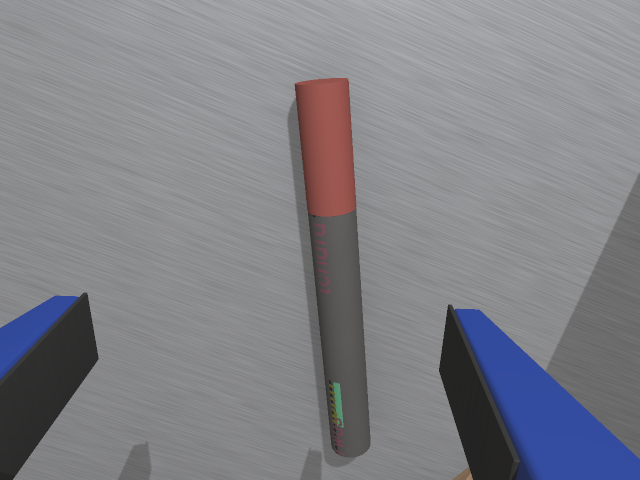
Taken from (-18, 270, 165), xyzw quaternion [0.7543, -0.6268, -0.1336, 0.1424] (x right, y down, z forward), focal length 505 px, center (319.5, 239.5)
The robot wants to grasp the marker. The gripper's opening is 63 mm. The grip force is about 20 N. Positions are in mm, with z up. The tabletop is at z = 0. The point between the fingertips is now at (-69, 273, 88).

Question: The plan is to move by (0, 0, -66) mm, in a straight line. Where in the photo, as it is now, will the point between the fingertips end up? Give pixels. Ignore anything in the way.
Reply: (293, 211)

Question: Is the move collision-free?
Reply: Yes
